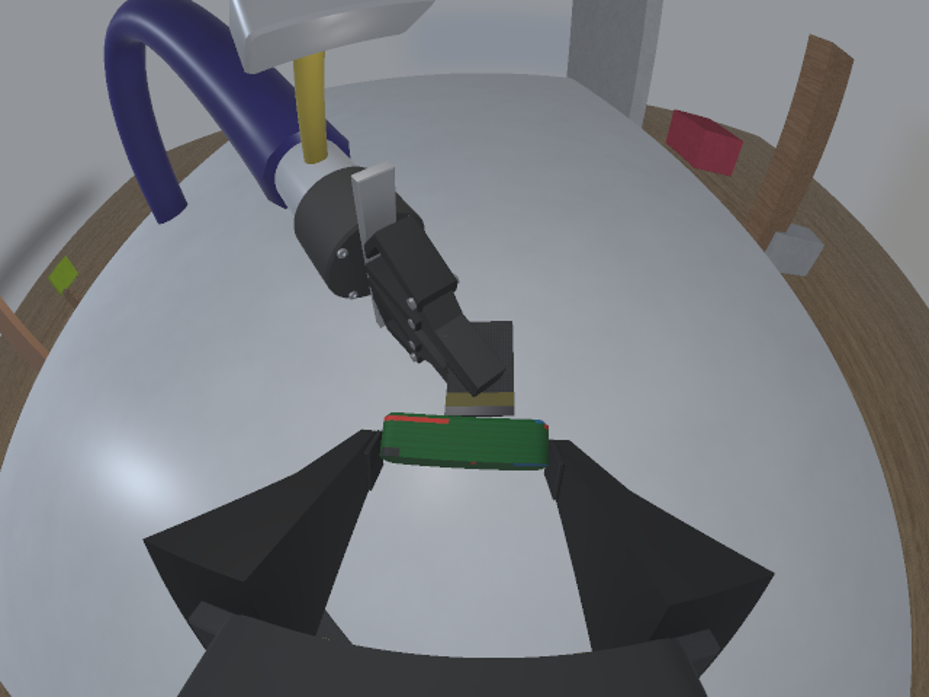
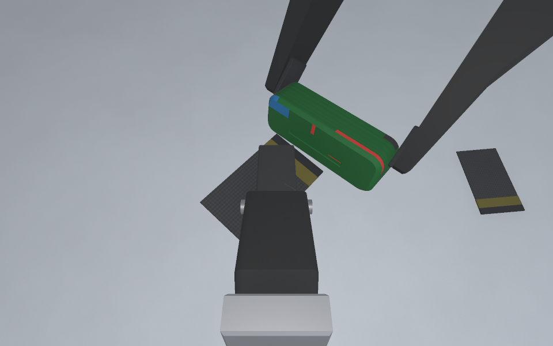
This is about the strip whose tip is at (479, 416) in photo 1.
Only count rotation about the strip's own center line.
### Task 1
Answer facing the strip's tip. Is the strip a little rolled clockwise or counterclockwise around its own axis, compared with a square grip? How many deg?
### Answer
Counterclockwise, 14 degrees
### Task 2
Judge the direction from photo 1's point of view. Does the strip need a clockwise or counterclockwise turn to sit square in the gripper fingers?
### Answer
Clockwise
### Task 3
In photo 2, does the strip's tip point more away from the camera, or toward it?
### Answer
Away
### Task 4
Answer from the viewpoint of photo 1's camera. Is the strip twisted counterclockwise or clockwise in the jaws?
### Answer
Counterclockwise
